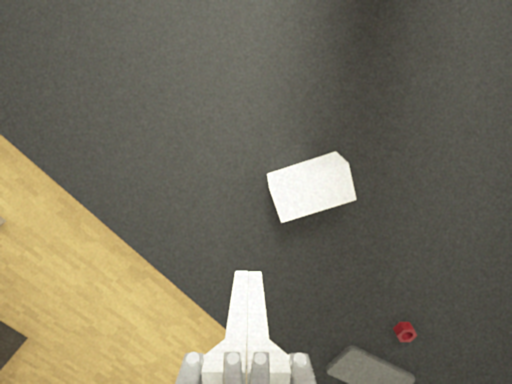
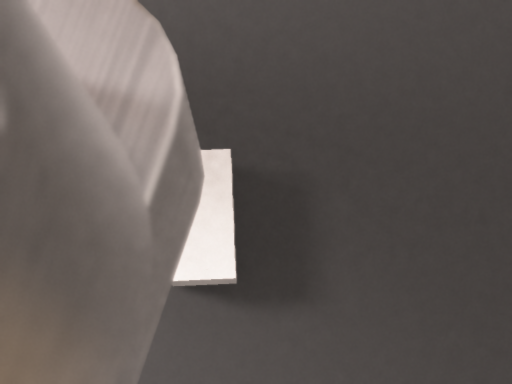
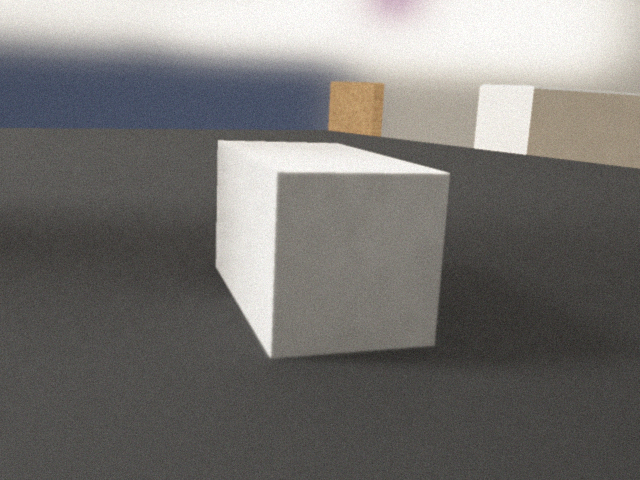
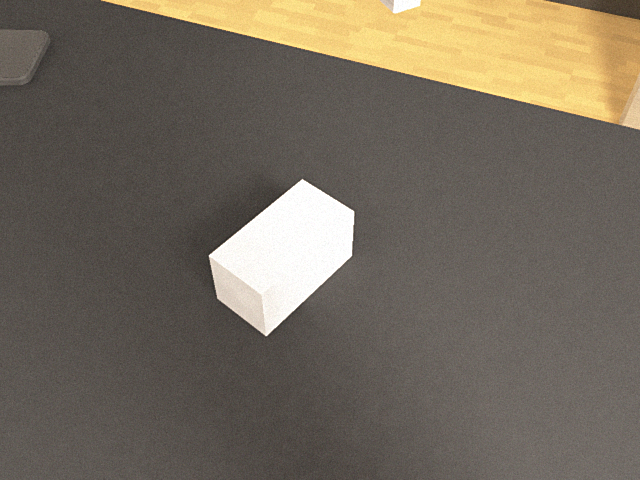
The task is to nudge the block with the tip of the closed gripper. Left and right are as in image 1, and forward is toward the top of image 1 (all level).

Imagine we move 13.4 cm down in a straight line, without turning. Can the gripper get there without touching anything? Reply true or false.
true
